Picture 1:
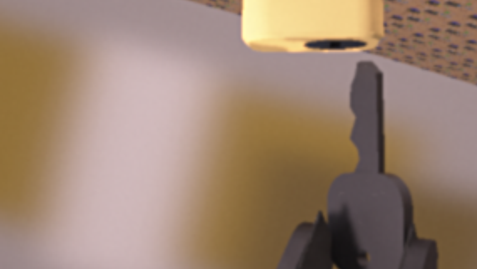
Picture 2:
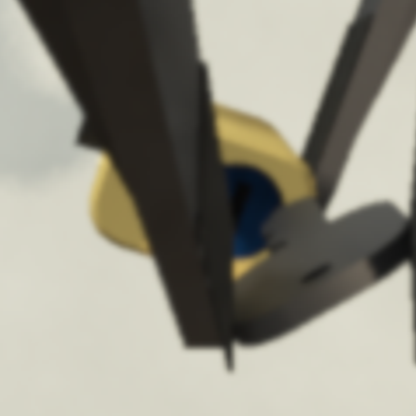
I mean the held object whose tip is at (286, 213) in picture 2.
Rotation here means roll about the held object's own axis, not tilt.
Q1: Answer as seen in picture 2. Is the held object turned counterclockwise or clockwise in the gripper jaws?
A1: counterclockwise
